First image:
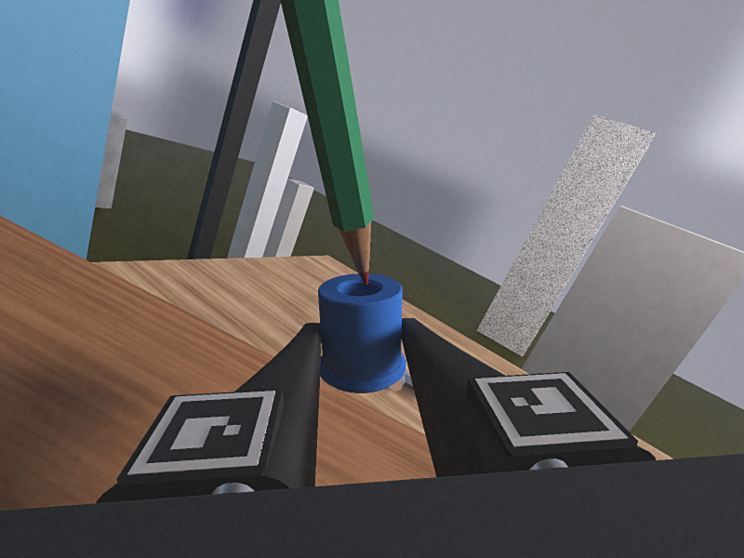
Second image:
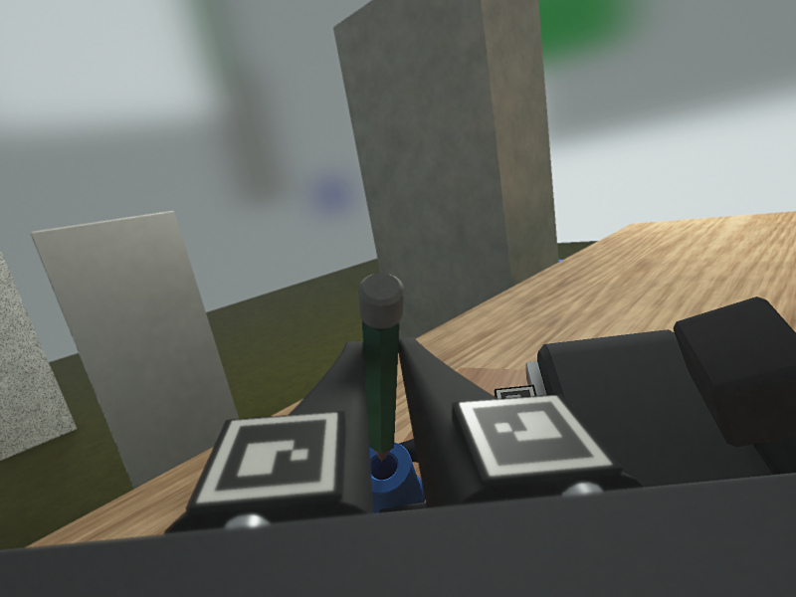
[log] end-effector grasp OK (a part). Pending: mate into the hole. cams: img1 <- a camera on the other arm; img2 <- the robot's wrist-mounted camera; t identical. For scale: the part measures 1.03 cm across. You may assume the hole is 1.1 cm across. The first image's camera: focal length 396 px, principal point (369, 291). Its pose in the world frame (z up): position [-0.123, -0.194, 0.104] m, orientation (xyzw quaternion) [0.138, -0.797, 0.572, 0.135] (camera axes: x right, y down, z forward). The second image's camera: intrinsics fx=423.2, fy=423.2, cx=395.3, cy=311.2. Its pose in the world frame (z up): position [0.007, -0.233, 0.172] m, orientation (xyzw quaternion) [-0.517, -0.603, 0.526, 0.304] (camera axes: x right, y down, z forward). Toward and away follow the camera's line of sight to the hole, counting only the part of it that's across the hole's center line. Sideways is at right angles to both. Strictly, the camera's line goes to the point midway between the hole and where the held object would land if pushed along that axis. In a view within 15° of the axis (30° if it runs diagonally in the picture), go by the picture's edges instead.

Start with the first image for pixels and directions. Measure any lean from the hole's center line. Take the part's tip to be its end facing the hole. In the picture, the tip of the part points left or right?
right
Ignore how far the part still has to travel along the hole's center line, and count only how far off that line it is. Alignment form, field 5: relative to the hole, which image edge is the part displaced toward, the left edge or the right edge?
Right edge
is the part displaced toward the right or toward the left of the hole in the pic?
toward the right
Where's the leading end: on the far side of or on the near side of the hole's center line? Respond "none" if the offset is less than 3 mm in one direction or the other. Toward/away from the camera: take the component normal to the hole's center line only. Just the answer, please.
none
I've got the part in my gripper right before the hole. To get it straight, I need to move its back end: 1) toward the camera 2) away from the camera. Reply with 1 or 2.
2
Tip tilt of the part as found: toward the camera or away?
As found, the tip is tilted 14° away from the camera.
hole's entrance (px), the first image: (360, 287)
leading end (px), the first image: (366, 284)
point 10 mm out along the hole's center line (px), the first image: (359, 251)
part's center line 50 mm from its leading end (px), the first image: (325, 81)
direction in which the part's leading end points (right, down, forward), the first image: [0.16, 0.80, 0.58]
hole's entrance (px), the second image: (383, 465)
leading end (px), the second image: (382, 461)
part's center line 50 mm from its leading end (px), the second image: (381, 397)
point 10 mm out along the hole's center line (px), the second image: (377, 451)
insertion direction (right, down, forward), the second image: [0.20, 0.76, 0.61]
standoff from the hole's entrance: 0.6 mm
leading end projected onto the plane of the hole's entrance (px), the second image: (382, 461)
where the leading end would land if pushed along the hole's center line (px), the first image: (366, 286)
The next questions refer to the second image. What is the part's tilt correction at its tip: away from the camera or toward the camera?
The tip needs 14° toward the camera.
